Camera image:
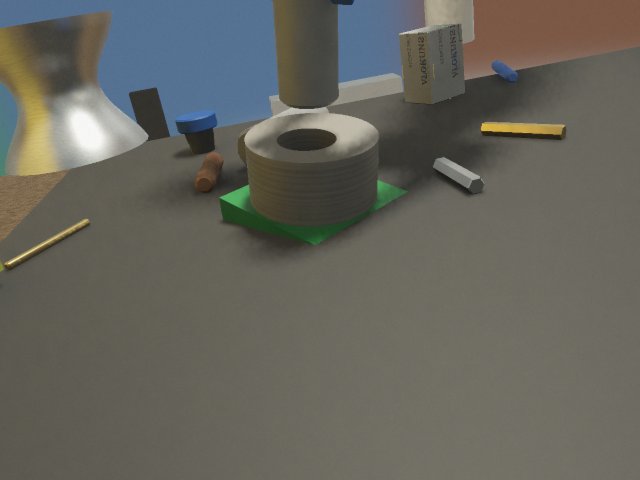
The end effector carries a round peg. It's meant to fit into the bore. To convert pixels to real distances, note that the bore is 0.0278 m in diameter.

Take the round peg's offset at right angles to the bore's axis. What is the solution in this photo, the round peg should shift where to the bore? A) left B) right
A
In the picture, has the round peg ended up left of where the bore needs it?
No
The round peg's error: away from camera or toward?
Away from the camera.
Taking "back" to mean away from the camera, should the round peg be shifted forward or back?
forward
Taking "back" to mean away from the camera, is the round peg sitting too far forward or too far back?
too far back
